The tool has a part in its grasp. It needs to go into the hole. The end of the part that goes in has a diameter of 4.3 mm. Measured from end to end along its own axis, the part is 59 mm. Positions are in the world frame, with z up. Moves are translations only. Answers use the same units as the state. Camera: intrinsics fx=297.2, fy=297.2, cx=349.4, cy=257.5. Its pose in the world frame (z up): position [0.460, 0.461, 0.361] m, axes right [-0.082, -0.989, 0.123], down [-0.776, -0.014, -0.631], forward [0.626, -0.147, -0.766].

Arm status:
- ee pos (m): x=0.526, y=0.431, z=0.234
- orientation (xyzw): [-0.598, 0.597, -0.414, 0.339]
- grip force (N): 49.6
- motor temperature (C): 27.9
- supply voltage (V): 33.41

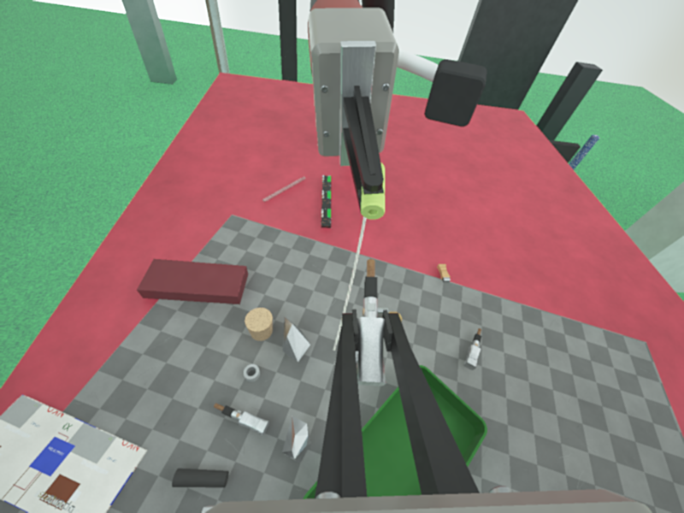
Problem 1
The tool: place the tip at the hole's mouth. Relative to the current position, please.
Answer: x=0.027, y=-0.003, z=0.009

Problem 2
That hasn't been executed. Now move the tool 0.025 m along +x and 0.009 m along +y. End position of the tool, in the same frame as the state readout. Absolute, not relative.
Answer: x=0.551, y=0.440, z=0.234
